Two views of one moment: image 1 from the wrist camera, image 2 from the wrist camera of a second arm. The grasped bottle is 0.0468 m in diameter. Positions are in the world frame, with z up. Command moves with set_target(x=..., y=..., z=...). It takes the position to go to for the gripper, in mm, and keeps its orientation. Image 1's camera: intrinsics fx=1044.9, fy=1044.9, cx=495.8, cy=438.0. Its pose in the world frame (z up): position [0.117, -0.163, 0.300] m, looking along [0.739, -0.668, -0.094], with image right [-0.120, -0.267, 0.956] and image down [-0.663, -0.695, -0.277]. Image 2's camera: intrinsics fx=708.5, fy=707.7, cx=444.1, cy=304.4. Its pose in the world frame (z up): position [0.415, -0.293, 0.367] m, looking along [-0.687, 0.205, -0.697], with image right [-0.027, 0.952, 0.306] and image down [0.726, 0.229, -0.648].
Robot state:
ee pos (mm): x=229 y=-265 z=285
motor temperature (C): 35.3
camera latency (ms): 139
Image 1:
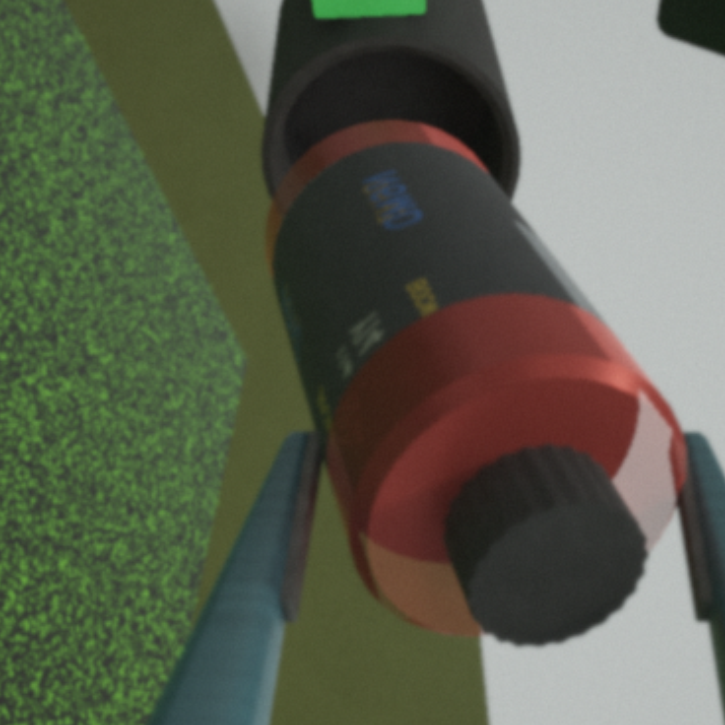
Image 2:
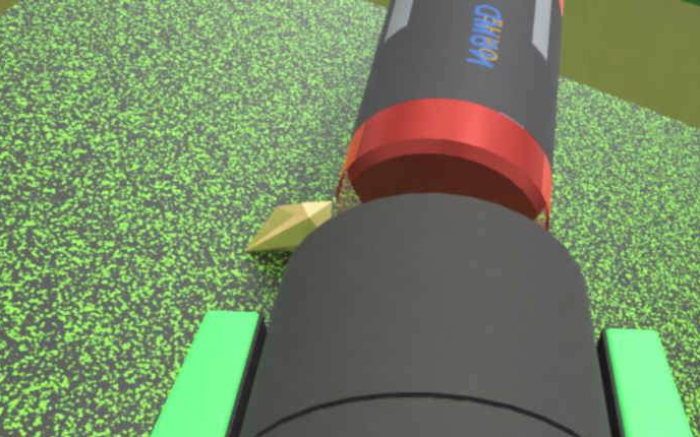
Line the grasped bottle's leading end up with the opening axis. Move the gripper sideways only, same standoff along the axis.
set_target(x=229, y=-266, z=287)
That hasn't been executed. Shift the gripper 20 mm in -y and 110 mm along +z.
set_target(x=229, y=-285, z=395)
